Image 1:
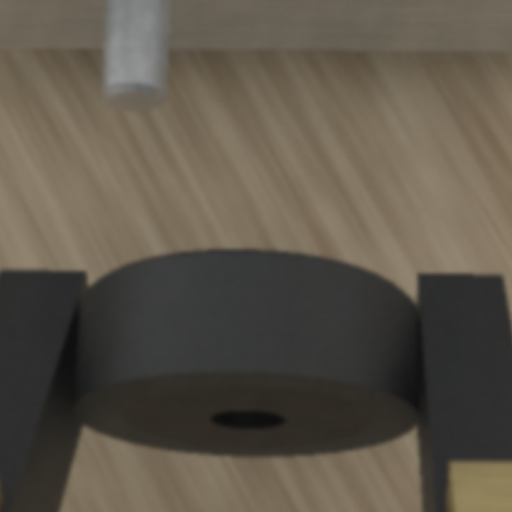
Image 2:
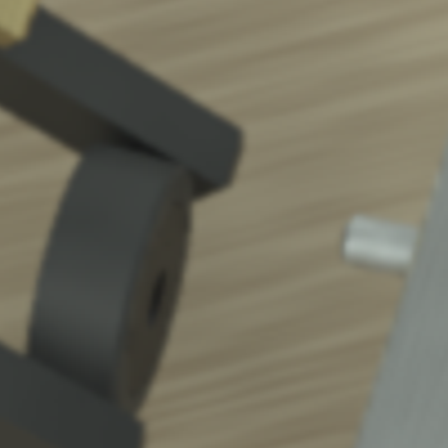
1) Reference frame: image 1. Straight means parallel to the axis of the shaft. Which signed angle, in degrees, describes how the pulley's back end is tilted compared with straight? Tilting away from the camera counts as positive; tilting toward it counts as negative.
-6°

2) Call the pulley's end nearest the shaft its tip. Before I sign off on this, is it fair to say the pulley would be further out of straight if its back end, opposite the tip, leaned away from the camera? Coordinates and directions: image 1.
No

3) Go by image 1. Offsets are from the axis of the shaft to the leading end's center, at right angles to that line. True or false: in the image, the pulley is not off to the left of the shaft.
True
